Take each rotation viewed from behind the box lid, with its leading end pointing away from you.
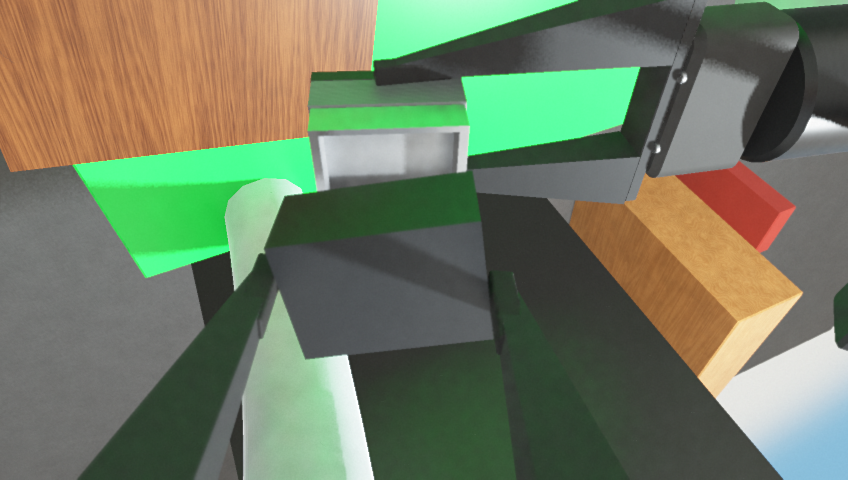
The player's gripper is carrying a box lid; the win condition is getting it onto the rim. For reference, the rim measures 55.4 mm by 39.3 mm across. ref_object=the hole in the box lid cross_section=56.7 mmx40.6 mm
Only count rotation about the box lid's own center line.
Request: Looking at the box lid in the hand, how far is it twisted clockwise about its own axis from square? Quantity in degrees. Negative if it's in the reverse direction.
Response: -14
